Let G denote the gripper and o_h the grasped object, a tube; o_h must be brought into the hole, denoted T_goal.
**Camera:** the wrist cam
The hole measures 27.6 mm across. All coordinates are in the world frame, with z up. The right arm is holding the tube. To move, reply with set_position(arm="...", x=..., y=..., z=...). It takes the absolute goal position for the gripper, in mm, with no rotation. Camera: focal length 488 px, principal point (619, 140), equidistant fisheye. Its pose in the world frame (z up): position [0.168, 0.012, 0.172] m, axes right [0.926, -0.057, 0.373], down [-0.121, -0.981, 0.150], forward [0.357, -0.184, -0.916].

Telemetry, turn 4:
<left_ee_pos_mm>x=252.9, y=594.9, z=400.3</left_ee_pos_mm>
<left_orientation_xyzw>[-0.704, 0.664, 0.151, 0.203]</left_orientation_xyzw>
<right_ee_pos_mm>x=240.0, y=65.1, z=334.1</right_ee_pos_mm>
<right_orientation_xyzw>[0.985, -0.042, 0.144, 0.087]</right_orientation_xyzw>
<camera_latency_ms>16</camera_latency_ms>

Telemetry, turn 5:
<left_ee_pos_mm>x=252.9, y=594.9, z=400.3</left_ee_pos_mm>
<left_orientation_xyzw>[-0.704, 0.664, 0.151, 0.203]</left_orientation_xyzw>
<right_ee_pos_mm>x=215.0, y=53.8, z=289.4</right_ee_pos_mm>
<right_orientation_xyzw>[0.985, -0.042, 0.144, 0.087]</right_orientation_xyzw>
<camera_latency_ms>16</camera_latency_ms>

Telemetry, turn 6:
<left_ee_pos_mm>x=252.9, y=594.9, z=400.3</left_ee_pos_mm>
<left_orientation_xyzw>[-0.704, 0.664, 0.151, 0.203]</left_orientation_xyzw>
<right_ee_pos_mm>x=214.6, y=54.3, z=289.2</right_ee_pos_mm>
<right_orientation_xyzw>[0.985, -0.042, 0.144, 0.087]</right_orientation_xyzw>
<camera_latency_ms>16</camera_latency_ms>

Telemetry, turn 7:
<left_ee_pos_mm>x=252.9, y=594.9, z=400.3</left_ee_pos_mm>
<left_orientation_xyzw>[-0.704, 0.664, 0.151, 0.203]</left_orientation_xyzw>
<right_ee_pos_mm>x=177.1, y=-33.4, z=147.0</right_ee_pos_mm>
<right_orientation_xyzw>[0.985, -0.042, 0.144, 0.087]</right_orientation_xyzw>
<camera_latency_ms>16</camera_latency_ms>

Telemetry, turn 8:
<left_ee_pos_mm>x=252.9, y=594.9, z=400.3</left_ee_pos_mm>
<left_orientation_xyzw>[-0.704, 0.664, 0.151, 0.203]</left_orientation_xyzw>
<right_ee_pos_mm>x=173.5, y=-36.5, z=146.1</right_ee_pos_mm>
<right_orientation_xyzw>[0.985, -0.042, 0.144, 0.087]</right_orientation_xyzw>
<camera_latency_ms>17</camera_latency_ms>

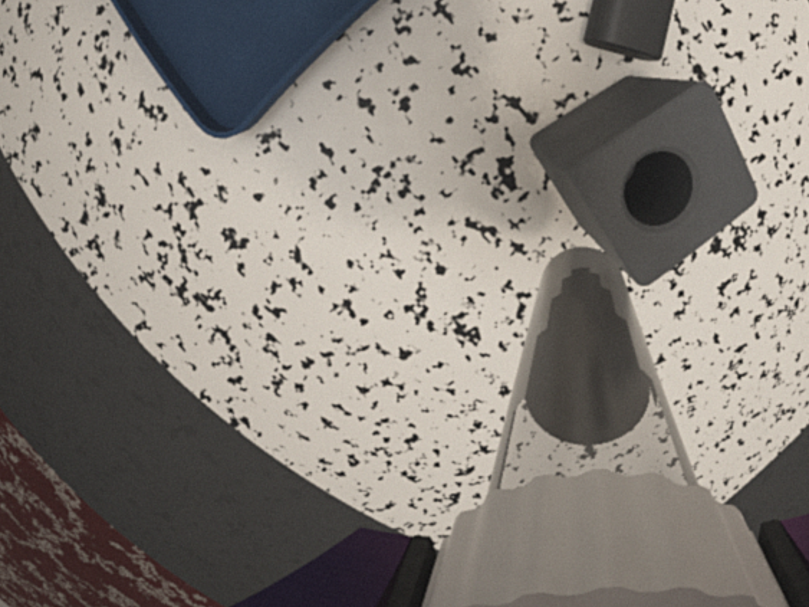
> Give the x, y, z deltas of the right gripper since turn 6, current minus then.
x=-41.1, y=-90.8, z=-143.1
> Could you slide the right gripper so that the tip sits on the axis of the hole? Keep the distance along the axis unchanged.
set_position(arm="right", x=211.1, y=-17.4, z=146.1)
